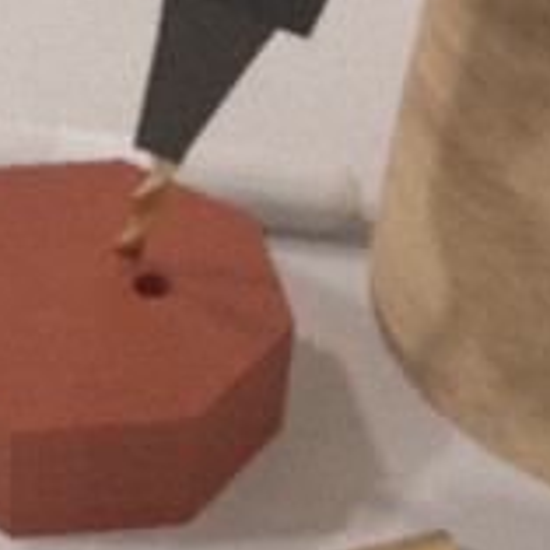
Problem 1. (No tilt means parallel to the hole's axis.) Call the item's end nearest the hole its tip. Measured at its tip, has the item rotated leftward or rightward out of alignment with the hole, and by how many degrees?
Leftward, 13°
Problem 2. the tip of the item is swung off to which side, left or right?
left
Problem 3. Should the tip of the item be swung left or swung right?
It should be swung right.
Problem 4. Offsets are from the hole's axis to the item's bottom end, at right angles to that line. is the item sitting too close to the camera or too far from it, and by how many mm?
too far from the camera, 5.2 mm
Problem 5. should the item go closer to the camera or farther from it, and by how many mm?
closer to the camera, 5.2 mm
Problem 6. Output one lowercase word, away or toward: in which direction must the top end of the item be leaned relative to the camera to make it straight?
away
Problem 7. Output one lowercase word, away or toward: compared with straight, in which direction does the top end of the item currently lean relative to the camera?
toward
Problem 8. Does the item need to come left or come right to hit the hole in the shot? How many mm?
Right, 4.3 mm
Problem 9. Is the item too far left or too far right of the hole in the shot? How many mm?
Left, 4.3 mm
